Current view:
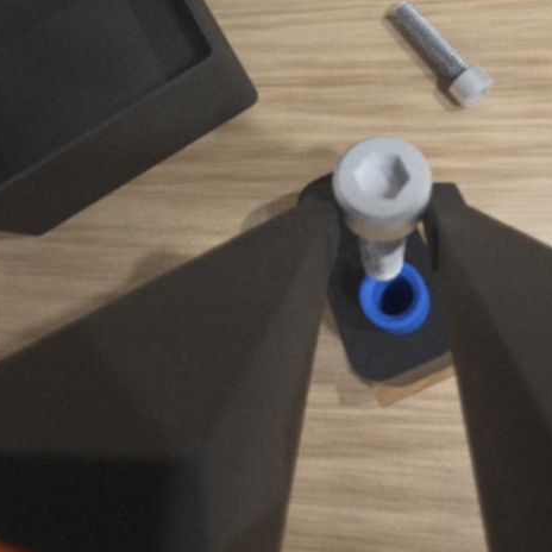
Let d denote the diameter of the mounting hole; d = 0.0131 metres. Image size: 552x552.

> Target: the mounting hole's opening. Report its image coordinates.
(391, 293)
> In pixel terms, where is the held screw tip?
(382, 261)
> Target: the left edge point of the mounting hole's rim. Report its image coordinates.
(370, 294)
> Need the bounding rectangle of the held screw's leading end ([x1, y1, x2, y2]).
[363, 242, 402, 281]
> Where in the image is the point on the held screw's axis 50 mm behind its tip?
(382, 196)
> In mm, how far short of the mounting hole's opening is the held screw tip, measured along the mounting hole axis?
Can't tell exactly when looking along the axis: about 3 to 20 mm. A side view would help.
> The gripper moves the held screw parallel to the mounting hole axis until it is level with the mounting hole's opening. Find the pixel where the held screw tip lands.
(388, 269)
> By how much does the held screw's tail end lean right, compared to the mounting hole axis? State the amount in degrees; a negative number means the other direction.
10
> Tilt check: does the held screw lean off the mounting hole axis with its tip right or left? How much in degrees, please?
left, 10°
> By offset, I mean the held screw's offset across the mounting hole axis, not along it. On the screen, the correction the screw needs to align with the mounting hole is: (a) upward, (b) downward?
(b) downward
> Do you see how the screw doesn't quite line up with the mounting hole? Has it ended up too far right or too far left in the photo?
It's ended up too far left.
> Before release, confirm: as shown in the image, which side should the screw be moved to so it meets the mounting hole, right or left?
Right
